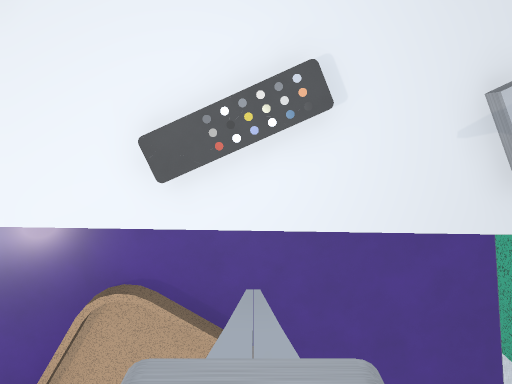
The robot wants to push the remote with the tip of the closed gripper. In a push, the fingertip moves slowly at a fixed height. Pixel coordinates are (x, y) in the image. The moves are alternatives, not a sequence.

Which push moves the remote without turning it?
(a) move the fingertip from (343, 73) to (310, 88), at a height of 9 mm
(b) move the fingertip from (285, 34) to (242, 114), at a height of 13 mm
(a)

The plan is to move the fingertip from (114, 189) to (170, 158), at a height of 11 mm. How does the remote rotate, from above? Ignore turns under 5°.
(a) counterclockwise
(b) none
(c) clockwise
b

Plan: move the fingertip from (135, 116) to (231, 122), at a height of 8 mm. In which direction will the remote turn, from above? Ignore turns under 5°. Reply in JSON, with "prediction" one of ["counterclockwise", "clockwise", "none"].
{"prediction": "counterclockwise"}

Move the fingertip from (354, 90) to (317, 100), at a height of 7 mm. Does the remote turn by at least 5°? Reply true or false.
false

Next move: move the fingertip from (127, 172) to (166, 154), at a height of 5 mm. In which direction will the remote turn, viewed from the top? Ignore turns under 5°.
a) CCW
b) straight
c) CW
b

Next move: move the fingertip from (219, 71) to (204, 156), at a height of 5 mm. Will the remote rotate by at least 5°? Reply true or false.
true
